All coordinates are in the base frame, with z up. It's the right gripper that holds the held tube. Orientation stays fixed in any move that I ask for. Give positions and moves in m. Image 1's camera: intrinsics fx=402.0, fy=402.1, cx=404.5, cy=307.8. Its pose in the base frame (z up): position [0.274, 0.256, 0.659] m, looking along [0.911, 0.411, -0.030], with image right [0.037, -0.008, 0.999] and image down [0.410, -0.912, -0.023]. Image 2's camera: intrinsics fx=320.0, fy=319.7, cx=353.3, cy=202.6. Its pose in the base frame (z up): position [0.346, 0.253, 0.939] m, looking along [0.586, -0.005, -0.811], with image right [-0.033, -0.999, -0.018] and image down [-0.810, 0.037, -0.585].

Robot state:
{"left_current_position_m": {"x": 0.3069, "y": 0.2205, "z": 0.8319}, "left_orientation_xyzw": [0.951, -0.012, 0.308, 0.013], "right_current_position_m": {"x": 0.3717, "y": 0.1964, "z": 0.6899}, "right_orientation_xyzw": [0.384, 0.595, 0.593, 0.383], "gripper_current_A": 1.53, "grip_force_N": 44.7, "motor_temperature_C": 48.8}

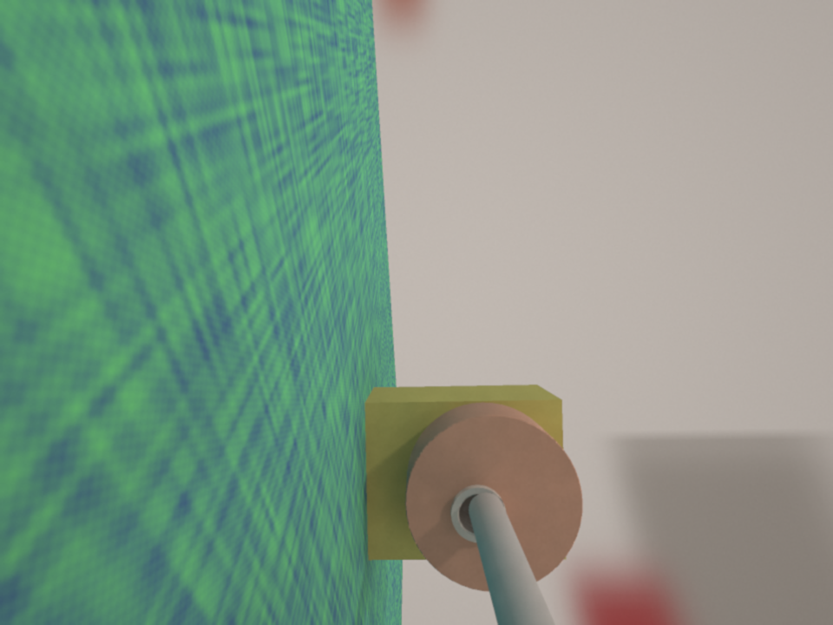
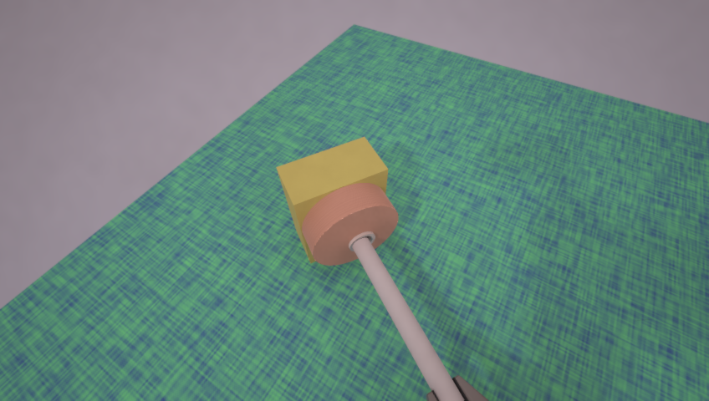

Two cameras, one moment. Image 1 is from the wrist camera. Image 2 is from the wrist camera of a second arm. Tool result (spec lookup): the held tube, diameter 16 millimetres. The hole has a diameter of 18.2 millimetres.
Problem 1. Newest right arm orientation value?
[0.384, 0.595, 0.593, 0.383]

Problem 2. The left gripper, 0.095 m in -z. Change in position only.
{"x": 0.0000, "y": 0.0000, "z": -0.0950}
